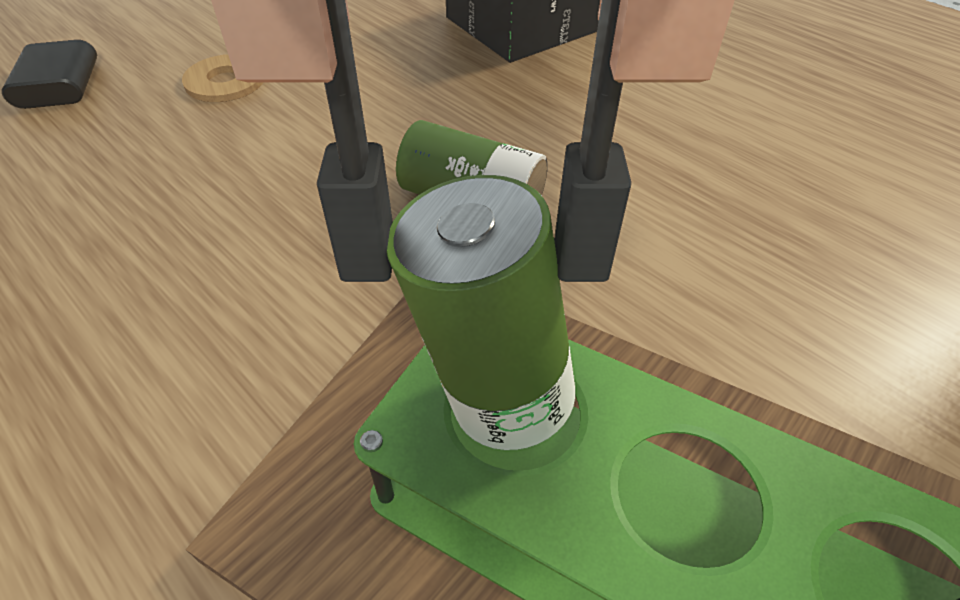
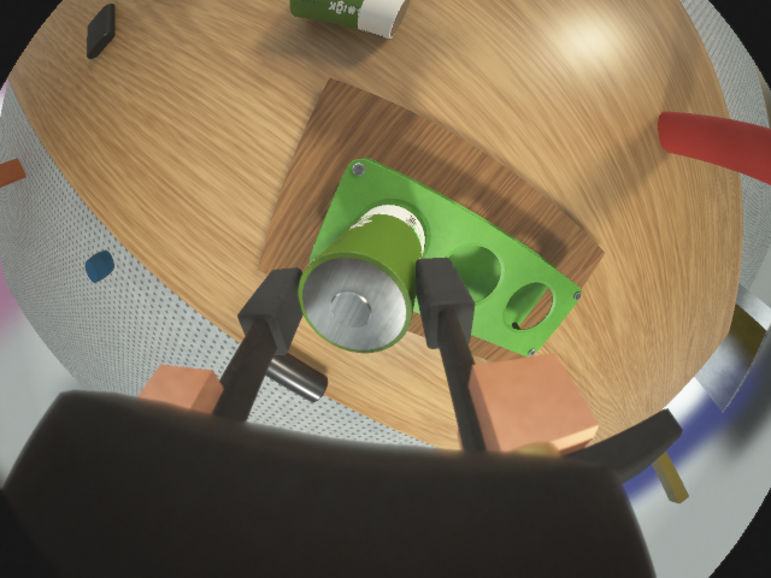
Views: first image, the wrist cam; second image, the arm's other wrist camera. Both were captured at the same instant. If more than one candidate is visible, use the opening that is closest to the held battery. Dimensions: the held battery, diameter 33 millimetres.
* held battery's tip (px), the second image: (389, 239)
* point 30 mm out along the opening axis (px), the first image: (521, 342)
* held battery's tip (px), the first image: (513, 394)
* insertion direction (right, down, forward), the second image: [-0.01, -0.48, 0.88]
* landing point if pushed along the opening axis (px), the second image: (389, 235)
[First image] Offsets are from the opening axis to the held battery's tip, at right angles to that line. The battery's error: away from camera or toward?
Away from the camera.
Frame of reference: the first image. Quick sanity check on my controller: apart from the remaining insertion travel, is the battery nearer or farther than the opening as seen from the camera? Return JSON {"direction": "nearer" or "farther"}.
{"direction": "farther"}
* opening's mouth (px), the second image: (391, 237)
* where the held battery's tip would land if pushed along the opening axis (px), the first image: (512, 405)
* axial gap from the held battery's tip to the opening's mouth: 0.0053 m
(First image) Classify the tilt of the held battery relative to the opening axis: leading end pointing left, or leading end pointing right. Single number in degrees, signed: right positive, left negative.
11.2
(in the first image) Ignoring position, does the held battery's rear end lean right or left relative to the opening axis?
left
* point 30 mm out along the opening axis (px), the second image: (393, 261)
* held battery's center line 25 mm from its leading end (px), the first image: (497, 338)
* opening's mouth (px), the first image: (515, 408)
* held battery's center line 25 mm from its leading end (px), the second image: (378, 258)
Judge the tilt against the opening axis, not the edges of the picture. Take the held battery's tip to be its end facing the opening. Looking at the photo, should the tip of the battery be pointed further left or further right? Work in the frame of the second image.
It should be pointed further left.
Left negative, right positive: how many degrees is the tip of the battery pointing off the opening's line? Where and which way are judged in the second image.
11.1°
